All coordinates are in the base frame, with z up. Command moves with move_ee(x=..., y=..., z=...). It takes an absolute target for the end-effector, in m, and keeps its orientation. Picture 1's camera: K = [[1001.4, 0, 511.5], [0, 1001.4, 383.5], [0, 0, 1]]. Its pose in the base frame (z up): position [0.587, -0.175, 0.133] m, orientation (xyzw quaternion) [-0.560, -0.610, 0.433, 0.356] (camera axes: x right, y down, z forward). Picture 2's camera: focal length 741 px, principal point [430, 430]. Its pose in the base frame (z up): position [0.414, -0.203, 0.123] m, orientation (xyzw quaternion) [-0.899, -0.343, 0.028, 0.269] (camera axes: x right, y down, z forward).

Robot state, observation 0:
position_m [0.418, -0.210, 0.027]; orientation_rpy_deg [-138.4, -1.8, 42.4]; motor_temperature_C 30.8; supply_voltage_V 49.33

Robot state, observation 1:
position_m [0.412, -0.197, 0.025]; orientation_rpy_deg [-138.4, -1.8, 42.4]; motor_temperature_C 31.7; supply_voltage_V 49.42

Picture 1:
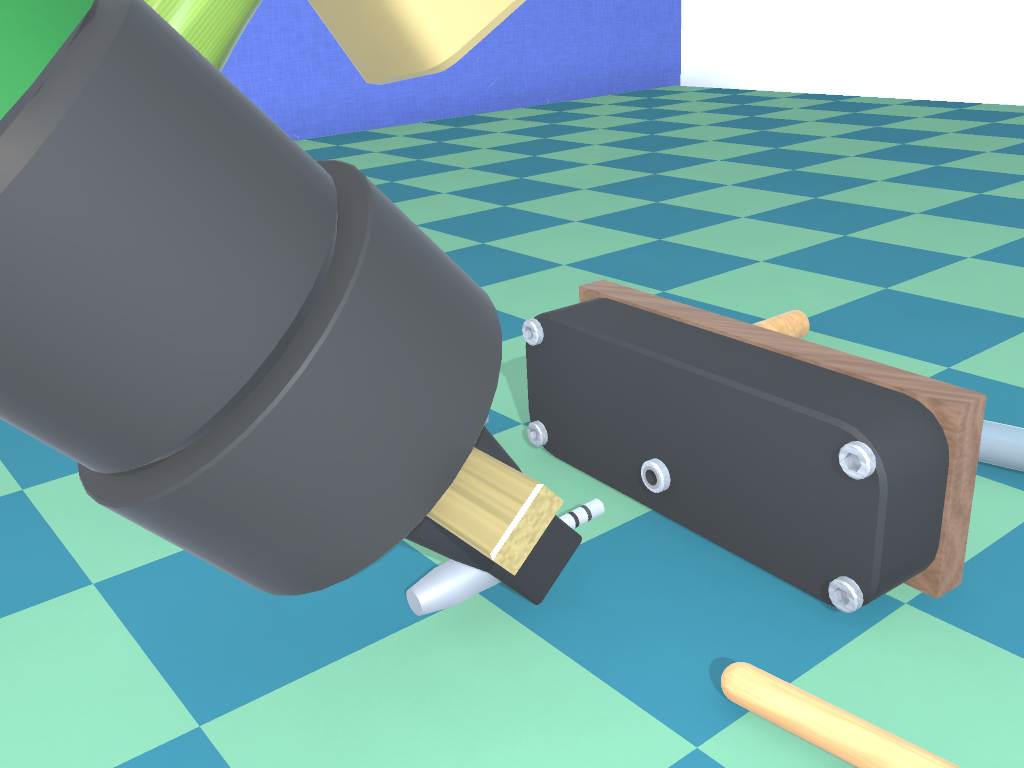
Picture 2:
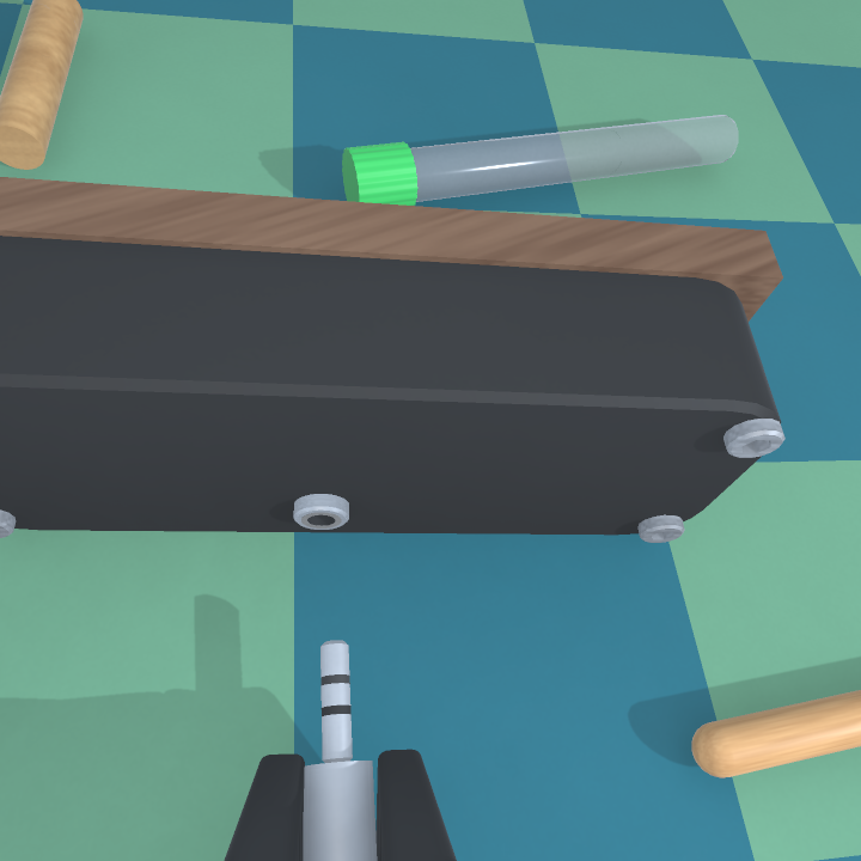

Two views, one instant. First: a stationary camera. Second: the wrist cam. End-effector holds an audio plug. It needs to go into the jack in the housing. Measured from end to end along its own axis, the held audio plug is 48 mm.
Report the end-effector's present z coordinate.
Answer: 0.025
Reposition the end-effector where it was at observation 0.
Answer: move_ee(x=0.418, y=-0.210, z=0.027)
